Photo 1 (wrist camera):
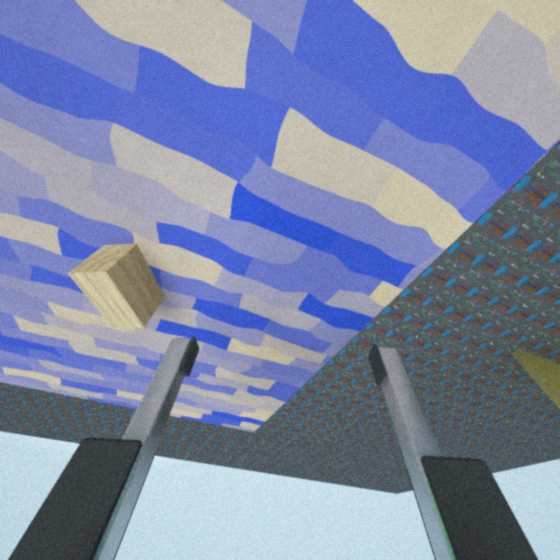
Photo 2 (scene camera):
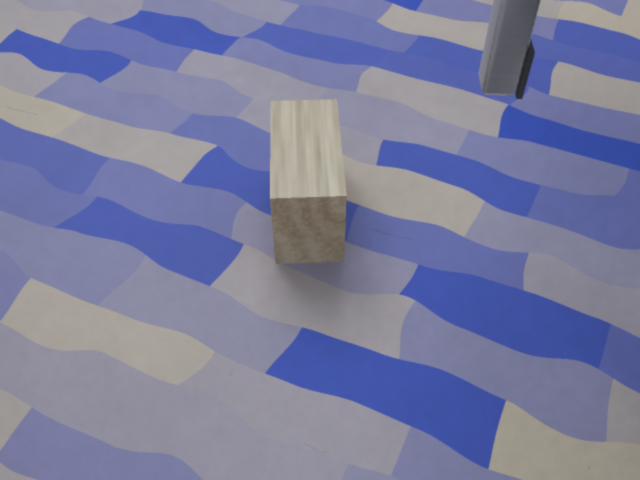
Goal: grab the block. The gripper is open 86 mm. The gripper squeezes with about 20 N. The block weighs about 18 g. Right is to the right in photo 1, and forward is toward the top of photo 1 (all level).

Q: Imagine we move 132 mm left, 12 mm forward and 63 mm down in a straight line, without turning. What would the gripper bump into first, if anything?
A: The block
